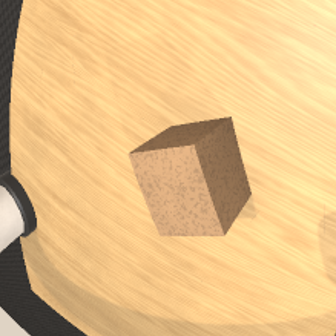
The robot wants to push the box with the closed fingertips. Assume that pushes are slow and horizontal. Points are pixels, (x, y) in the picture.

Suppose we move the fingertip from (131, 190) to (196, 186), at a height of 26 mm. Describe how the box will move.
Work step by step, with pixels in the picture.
In the picture, it goes mostly right.
The center of mass is at (193, 176).
The push's line passes below the center of mass.
Pushing right, below the center of mass, turns it counterclockwise.
Answer: It slides, and turns counterclockwise by about 15° (seen from above).
